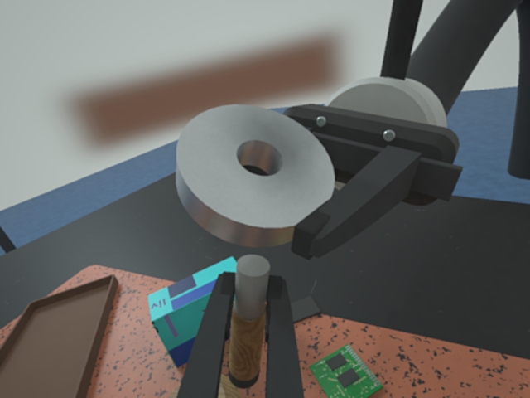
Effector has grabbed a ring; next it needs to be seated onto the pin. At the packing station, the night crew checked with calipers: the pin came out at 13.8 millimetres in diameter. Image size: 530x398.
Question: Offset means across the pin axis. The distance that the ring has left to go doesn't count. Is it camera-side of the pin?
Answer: Yes.

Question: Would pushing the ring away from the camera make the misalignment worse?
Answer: No

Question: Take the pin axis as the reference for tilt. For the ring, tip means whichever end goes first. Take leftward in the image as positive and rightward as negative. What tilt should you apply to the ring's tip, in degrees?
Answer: -11°

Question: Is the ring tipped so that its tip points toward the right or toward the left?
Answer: Its tip points toward the left.

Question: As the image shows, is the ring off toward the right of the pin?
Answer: No

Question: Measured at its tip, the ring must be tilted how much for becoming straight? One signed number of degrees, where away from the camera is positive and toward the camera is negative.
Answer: -27°
